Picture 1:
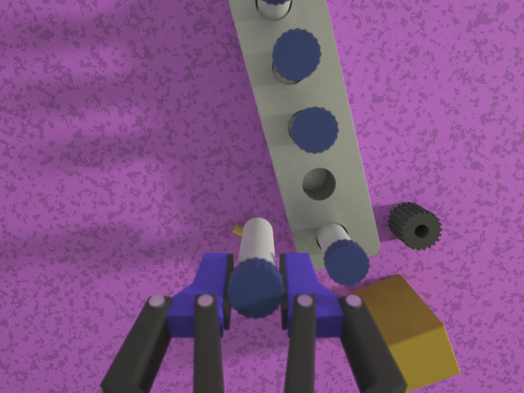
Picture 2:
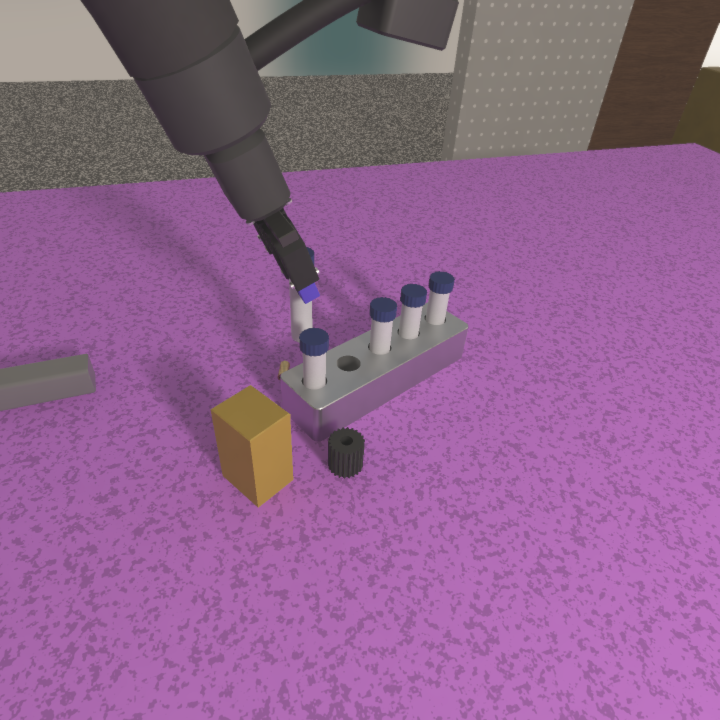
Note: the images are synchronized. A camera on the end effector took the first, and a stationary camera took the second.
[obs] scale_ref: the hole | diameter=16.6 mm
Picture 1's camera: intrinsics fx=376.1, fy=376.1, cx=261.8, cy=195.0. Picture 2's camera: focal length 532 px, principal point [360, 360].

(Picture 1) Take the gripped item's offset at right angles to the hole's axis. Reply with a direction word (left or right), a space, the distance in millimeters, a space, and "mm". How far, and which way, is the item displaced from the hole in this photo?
left 30.3 mm

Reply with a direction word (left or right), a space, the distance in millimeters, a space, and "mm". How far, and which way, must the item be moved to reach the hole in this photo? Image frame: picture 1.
right 30.3 mm

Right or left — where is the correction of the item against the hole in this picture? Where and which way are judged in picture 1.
Right

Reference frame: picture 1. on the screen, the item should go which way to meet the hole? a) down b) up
b
